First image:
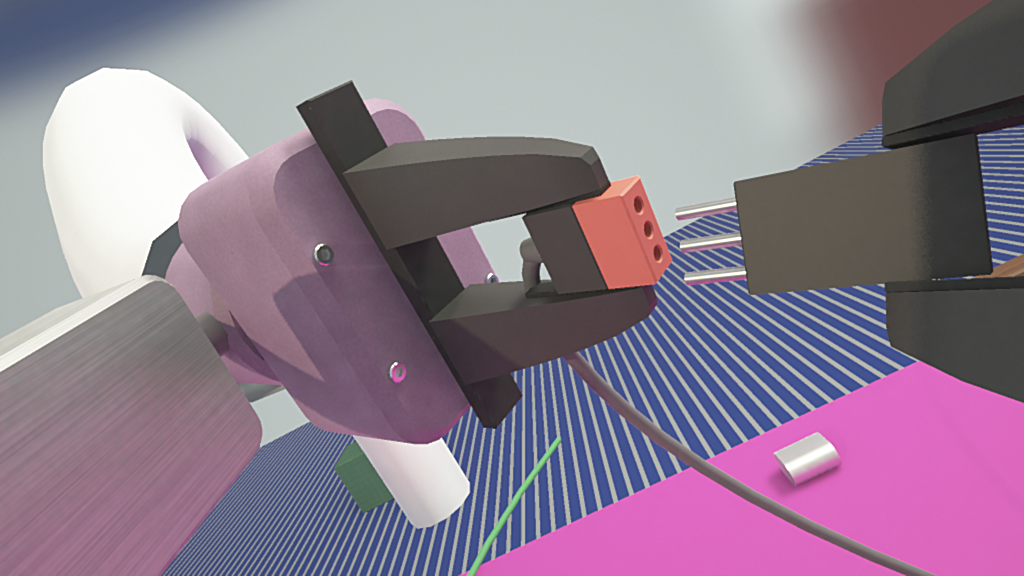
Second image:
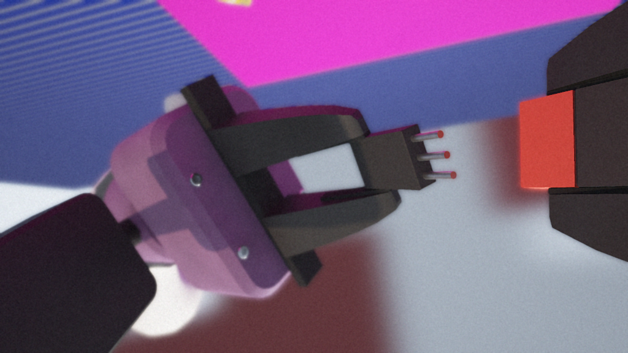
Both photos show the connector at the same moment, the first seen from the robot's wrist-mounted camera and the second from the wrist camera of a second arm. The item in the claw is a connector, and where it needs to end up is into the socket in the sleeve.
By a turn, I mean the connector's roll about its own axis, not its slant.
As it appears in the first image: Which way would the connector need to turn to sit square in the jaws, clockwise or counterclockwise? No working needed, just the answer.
Clockwise
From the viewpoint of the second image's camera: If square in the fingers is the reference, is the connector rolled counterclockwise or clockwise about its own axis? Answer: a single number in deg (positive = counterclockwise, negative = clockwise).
-10
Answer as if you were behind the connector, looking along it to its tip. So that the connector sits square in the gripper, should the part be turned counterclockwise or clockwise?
Clockwise
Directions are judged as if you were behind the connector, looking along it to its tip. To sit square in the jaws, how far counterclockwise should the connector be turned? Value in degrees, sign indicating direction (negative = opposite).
-10
